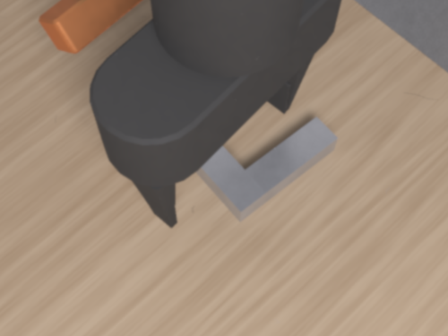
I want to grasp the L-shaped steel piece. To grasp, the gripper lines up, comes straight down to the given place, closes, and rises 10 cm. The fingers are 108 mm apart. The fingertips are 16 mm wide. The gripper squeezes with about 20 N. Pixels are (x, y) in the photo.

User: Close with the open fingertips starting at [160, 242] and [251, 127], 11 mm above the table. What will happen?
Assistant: It's held firmly, and lifts cleanly.
